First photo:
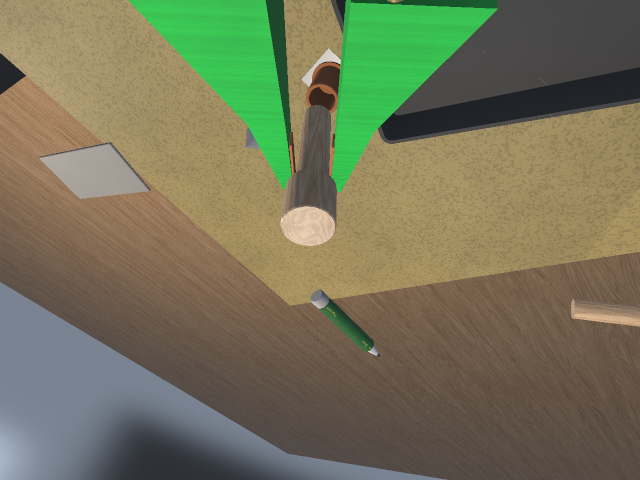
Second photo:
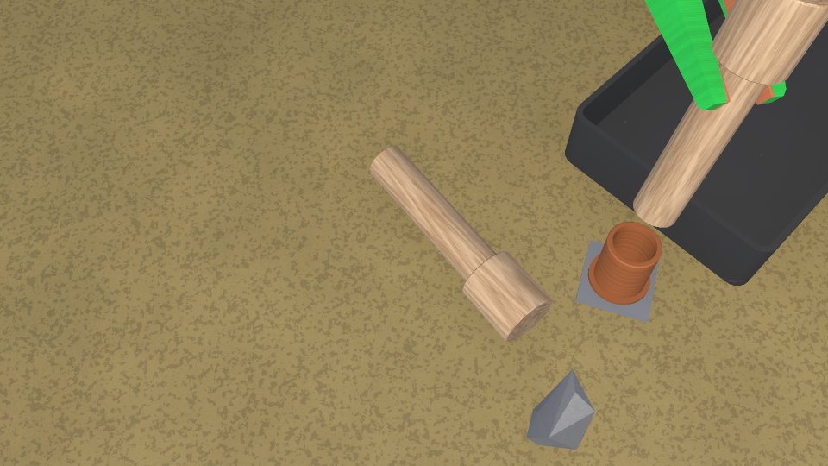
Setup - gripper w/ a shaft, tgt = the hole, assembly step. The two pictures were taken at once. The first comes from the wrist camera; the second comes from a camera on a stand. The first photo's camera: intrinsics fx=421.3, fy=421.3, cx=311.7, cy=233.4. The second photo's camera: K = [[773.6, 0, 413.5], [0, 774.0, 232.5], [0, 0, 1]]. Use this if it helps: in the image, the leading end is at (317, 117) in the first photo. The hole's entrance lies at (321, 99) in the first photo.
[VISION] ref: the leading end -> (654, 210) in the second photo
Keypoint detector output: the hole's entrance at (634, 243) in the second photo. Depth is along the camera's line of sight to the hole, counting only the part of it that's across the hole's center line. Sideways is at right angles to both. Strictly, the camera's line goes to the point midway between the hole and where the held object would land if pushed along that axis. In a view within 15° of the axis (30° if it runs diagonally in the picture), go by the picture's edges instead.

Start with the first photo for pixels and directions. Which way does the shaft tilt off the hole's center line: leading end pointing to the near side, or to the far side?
Far side
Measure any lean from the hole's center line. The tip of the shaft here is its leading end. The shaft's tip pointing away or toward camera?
away
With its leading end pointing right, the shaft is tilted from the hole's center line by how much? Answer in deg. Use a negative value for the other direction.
-10
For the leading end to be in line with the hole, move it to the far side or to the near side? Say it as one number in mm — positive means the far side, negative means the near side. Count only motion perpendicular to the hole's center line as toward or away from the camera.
1.0
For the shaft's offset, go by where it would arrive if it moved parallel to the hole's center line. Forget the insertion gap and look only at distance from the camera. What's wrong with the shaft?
Too close to the camera.
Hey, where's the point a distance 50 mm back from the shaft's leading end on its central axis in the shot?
(313, 169)
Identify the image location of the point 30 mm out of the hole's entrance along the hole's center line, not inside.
(309, 127)
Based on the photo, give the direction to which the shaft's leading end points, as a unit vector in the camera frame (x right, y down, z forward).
[0.05, -0.69, 0.72]
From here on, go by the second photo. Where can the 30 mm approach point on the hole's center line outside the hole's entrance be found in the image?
(657, 196)
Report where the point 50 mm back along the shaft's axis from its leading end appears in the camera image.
(723, 100)
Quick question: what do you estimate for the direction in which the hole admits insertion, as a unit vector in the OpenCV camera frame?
[-0.02, 0.55, 0.83]
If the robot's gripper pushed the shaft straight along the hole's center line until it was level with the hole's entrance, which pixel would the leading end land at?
(639, 241)
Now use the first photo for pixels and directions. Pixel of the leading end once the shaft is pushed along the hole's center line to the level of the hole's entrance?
(325, 99)
